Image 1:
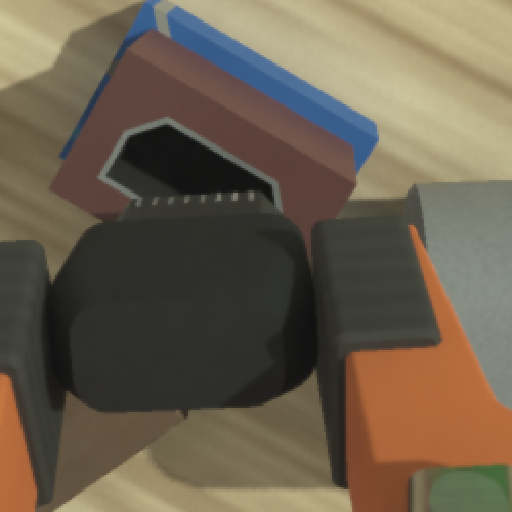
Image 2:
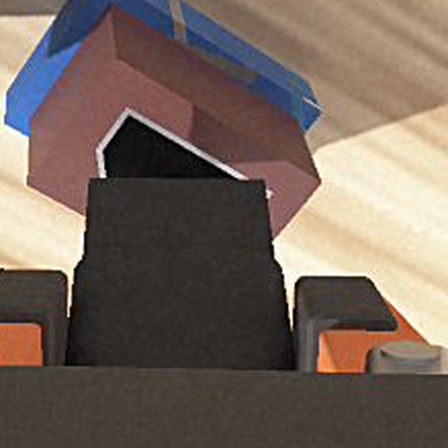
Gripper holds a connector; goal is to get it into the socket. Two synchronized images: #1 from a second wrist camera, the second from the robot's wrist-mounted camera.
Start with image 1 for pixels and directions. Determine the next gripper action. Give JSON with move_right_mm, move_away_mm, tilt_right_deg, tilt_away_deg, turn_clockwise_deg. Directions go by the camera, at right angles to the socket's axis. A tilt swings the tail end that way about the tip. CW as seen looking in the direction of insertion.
{"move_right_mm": -1.9, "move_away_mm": -1.8, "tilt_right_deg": -2, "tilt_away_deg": 5, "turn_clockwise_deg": 34}
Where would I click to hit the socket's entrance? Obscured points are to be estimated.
x=199, y=187
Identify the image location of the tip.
x=198, y=233
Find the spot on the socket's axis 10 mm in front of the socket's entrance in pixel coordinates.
x=189, y=212
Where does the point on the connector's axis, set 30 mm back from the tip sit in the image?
x=182, y=325
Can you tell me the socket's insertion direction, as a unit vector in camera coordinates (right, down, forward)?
[0.13, -0.22, 0.97]
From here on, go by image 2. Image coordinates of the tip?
x=176, y=209
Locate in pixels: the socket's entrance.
x=176, y=184
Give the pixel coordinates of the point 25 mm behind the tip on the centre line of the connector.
x=179, y=344
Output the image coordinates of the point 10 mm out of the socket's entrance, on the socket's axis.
x=183, y=223
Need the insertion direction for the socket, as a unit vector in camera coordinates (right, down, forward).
[-0.08, -0.55, 0.83]
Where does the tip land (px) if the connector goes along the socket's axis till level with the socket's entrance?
x=168, y=167
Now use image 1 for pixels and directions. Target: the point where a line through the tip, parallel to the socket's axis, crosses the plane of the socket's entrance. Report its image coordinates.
x=208, y=205
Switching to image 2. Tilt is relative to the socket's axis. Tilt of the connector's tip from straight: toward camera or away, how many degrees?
Toward, 3°
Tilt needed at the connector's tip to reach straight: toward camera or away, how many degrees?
Away, 3°
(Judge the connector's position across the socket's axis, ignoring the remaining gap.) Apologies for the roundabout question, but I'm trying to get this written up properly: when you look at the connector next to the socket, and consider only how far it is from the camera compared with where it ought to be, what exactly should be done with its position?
Move it farther from the camera
